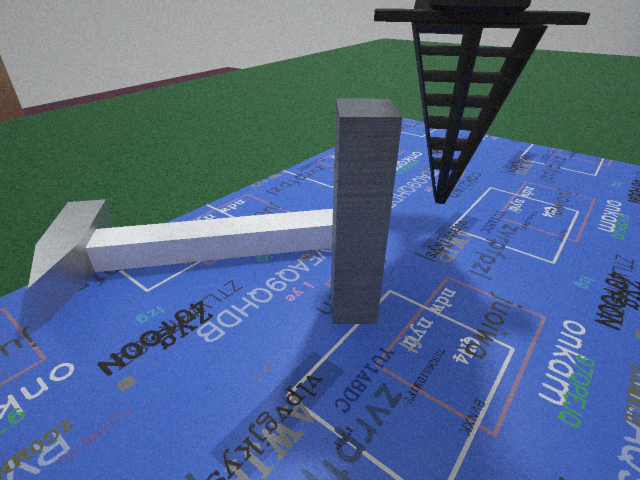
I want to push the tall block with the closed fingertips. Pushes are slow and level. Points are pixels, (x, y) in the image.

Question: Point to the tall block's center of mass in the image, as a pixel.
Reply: (358, 222)
